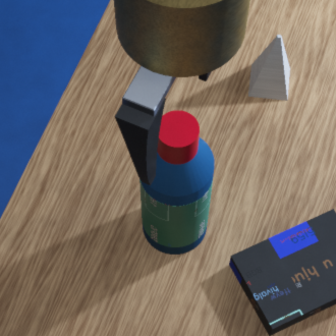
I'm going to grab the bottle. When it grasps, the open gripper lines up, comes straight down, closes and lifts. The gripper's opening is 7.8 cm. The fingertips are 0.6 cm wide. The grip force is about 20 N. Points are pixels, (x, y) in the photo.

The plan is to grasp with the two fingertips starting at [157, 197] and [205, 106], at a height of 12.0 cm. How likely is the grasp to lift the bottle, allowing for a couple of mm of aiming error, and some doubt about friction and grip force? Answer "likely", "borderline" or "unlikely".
likely
